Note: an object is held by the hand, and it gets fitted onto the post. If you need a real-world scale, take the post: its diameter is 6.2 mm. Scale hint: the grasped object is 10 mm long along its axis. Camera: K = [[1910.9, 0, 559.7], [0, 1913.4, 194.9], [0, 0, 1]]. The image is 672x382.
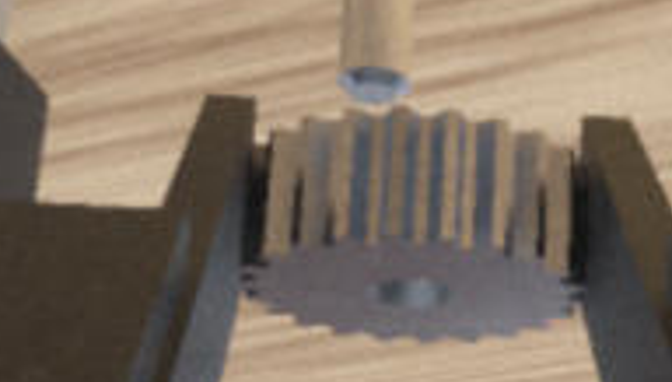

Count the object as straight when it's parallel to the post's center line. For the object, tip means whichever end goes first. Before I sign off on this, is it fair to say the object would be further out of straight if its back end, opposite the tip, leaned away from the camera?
Yes

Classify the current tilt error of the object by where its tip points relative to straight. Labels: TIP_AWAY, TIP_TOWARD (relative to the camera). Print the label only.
TIP_TOWARD

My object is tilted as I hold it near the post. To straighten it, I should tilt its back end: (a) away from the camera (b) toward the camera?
b

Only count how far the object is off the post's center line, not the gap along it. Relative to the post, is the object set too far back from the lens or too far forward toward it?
Too far forward toward the lens, 4 mm.

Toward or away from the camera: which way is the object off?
Toward the camera

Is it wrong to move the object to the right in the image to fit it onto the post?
Yes

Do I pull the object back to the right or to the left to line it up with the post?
left
